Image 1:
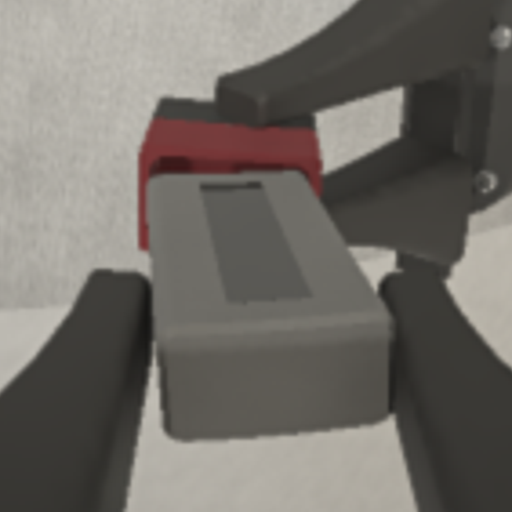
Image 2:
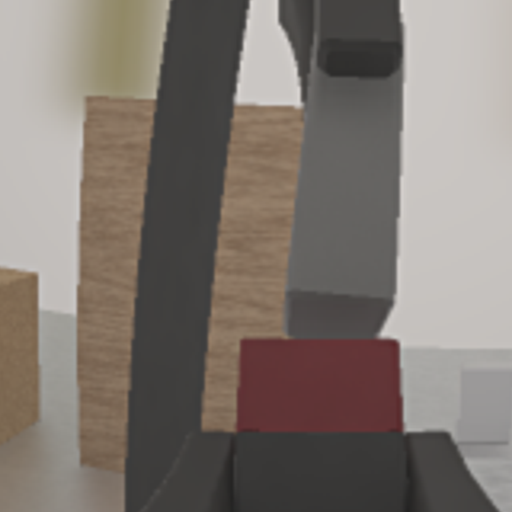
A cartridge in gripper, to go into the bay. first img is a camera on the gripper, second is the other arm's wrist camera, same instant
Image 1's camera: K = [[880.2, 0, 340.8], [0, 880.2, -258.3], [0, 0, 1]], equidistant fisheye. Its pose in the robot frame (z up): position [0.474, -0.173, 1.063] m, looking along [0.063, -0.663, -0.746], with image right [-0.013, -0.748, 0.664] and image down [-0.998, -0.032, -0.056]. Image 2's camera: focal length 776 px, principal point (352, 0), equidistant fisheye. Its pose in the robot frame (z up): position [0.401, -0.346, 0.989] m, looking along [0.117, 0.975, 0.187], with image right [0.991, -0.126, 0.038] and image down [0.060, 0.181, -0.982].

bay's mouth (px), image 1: (228, 206)
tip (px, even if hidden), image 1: (227, 217)
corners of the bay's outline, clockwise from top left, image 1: (149, 153), (311, 165), (305, 255), (147, 243)
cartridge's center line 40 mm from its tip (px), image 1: (268, 350)
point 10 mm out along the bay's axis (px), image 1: (225, 235)
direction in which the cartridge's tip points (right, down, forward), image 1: [-0.22, 0.16, 0.96]
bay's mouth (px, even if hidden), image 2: (319, 377)
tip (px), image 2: (334, 324)
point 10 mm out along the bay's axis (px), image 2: (319, 312)
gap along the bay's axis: 8.1 mm
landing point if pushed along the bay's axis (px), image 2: (335, 376)
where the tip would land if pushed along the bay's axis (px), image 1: (229, 195)
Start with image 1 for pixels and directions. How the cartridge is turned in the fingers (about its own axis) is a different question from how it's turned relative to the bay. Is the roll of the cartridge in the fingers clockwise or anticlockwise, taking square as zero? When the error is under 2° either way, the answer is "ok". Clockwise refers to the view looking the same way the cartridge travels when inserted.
ok
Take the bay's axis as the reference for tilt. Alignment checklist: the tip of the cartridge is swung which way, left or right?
left
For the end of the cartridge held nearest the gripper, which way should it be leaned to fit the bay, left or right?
left
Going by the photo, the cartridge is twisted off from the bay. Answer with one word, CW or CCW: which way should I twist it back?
CW
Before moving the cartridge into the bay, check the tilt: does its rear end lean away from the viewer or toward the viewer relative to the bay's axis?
toward
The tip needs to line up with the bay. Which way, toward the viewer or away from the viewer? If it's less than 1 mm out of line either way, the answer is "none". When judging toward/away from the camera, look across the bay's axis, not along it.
away
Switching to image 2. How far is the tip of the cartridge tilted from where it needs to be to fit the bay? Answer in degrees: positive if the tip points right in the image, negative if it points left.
-4.9°
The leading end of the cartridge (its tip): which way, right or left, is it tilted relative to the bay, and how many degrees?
Left, 4.9°
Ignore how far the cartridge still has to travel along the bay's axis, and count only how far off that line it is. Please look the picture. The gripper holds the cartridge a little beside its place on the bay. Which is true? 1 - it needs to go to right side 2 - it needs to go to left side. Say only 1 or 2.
2
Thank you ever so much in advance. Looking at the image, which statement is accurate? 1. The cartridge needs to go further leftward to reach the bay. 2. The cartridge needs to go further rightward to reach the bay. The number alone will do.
1
